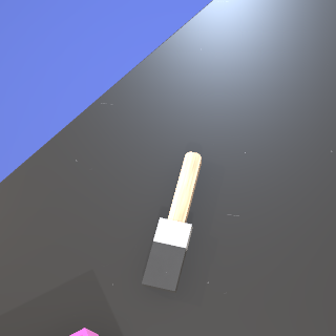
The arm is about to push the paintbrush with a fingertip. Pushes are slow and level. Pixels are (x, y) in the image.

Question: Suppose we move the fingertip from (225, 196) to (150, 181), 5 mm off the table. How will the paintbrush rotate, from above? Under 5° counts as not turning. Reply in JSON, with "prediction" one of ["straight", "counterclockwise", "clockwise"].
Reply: {"prediction": "counterclockwise"}
